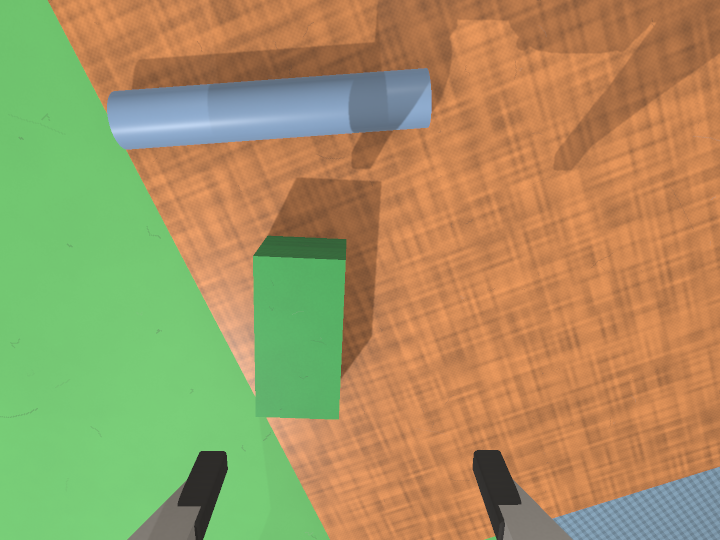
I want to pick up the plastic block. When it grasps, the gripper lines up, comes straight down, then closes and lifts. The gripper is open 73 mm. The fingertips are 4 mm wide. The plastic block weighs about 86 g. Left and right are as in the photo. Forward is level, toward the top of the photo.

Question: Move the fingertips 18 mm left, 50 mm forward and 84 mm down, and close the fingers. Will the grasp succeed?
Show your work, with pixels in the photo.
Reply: Open fingertips: (223, 231) and (392, 232)
Their height above the table: 16 mm
Way in: clear.
Between the pads: nothing. They close 3 mm to the side of it.
Answer: No.

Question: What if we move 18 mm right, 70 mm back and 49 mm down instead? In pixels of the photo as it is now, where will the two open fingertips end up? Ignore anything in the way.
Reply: (310, 517) and (475, 516)

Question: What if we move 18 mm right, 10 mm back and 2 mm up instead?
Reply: (290, 492) and (531, 491)

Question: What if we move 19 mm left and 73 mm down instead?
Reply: (223, 348) and (389, 348)

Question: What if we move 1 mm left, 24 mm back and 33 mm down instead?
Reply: (253, 453) and (445, 453)

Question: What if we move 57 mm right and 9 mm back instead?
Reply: (418, 482) and (656, 481)

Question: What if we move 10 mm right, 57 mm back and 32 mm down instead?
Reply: (284, 524) and (467, 523)

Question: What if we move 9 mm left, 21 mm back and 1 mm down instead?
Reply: (205, 515) and (439, 514)

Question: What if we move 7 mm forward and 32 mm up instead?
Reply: (190, 530) and (508, 529)
